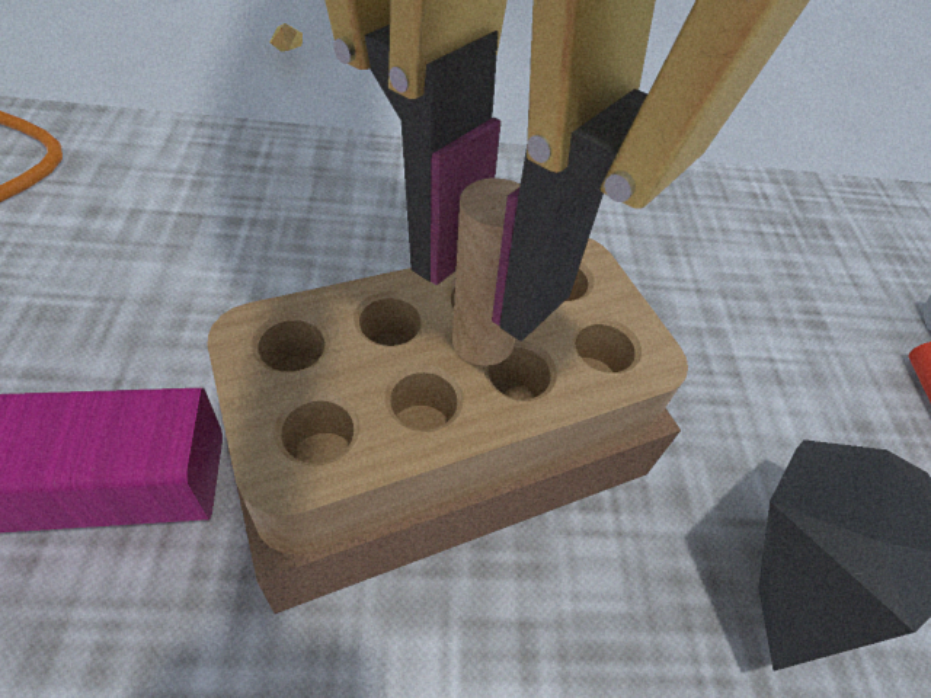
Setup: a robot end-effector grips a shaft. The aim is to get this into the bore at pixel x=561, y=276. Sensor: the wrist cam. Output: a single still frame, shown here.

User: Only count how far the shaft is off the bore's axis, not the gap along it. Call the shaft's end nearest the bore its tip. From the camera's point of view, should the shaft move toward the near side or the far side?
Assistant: Toward the far side.

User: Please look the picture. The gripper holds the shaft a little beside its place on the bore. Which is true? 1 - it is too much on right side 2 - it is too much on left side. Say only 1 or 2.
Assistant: 2

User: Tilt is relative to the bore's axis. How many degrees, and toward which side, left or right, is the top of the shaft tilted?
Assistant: 3.6 degrees, left
